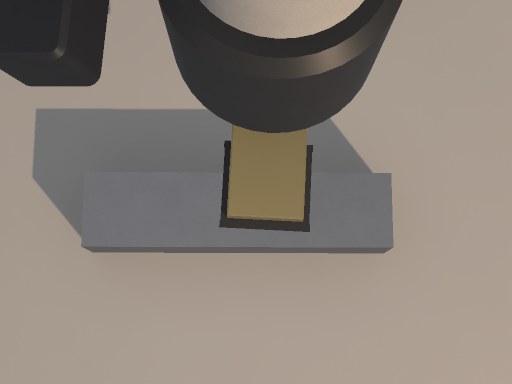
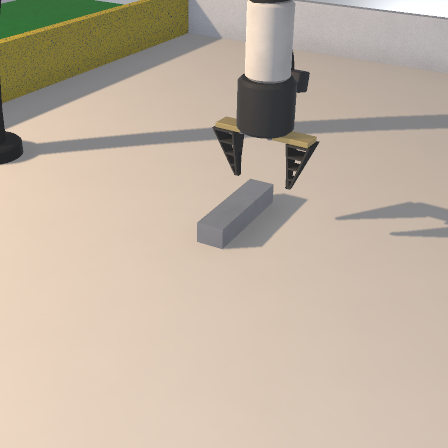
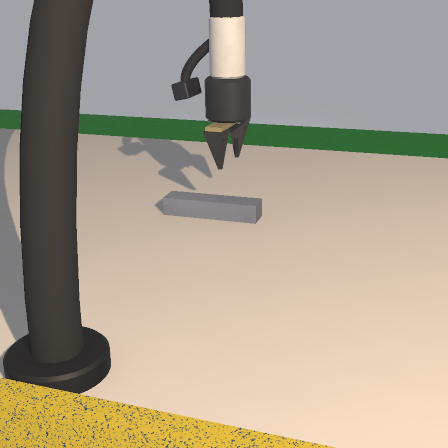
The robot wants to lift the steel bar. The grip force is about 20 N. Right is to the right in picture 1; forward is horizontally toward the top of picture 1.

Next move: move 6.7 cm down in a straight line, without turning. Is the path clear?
No.
